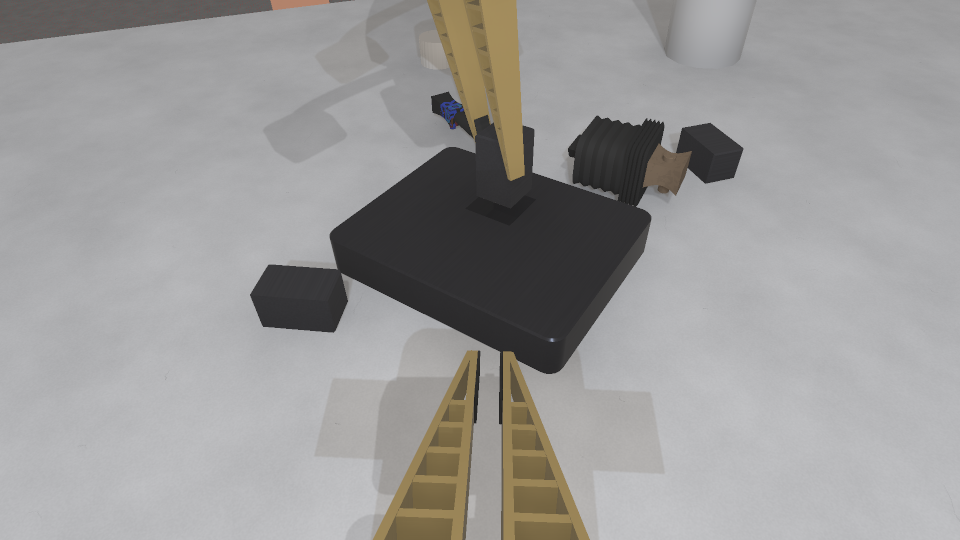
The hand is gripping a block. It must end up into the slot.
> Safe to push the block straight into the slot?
Yes. It's lined up and straight, so guide it straight in.
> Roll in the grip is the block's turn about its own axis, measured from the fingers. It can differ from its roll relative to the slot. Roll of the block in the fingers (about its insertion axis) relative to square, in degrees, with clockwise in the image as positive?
-31°
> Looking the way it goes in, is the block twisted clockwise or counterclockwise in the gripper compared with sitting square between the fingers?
It's twisted counterclockwise in the gripper.
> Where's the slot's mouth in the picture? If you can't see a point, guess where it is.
[501, 204]
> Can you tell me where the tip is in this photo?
[504, 193]
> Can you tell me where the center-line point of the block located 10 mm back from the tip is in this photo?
[504, 175]
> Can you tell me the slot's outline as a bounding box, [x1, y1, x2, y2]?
[465, 184, 536, 225]
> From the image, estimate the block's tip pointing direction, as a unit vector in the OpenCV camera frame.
[0.01, 0.74, 0.67]
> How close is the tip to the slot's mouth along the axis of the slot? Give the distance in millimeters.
4.9 mm
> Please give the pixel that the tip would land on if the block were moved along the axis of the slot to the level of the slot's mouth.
[504, 202]
